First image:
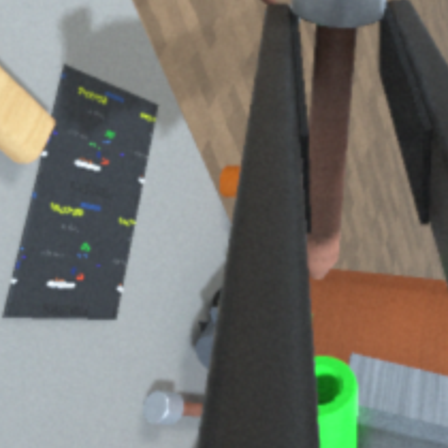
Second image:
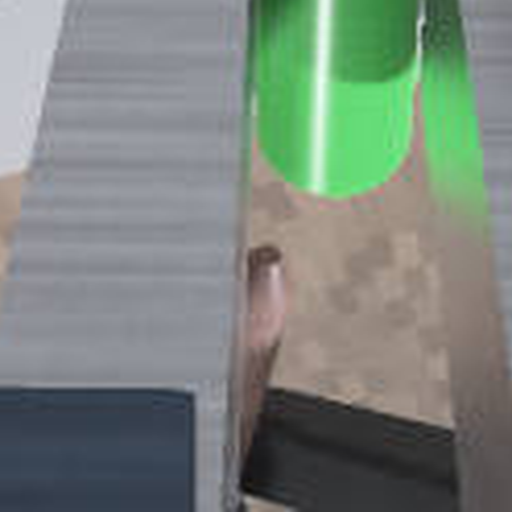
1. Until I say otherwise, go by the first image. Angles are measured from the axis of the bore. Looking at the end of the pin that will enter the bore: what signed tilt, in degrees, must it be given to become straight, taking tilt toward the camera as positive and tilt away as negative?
-9°
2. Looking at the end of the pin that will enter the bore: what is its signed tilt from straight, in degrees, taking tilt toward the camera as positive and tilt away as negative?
9°
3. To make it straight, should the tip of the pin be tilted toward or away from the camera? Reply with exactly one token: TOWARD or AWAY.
AWAY
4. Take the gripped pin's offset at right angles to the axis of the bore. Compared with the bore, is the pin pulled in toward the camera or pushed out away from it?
Pushed out
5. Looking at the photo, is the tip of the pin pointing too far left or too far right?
It's pointing too far left.
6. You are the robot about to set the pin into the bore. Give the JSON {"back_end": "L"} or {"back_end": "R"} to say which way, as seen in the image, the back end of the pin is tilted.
{"back_end": "R"}
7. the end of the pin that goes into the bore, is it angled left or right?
left
